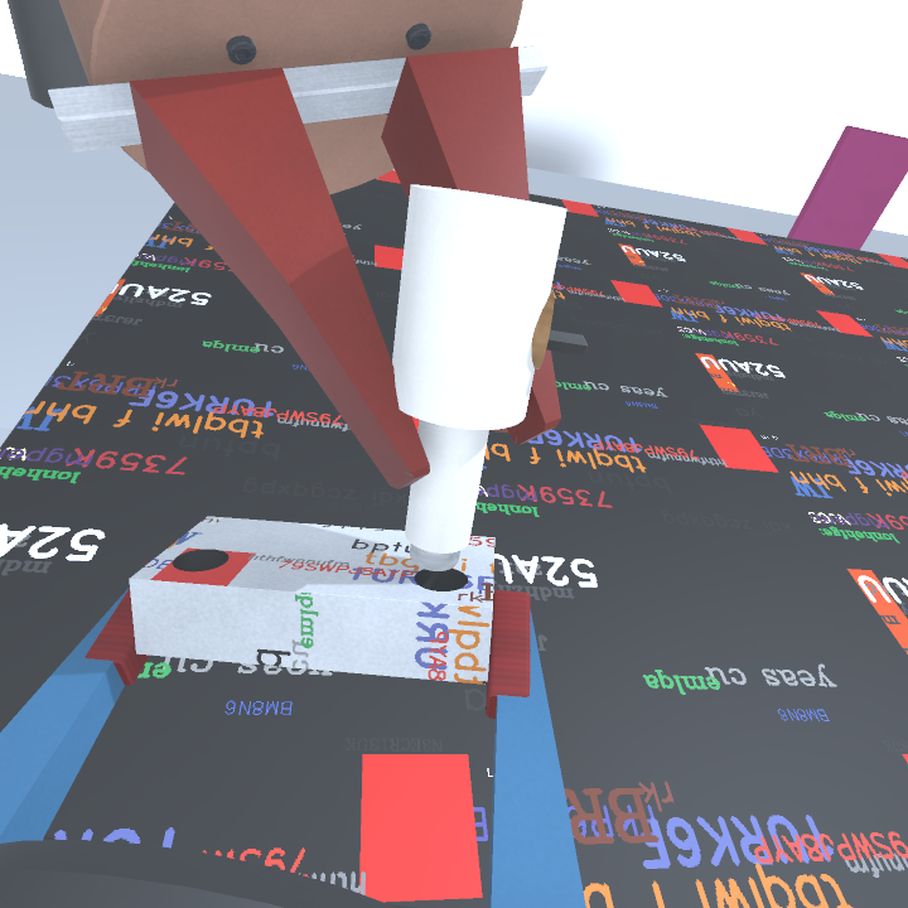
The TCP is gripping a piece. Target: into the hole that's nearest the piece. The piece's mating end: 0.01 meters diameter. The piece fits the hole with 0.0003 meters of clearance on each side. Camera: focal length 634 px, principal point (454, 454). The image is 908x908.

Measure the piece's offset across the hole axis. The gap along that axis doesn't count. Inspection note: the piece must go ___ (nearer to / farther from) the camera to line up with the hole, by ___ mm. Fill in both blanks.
Nearer to, 3 mm
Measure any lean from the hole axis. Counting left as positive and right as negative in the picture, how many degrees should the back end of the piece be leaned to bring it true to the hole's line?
5.2°
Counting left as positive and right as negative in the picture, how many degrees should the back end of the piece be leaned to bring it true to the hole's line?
5.2°
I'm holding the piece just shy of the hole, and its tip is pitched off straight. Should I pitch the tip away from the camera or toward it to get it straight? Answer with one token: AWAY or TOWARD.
TOWARD
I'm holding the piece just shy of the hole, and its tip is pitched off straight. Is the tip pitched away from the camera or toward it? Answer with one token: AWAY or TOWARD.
AWAY
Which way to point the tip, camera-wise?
Toward the camera.
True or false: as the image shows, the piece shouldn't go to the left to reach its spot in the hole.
True
